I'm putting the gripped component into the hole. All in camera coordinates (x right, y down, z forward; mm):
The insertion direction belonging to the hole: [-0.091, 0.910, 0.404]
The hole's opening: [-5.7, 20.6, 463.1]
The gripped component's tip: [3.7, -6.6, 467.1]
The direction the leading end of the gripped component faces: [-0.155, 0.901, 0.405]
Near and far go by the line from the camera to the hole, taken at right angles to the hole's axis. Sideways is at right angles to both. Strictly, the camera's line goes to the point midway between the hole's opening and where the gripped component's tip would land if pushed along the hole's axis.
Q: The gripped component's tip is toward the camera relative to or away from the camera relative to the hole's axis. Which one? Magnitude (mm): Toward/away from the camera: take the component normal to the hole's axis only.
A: Away, 15.0 mm
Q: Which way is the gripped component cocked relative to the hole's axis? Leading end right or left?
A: Left
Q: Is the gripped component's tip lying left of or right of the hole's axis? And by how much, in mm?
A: Right, 6.7 mm
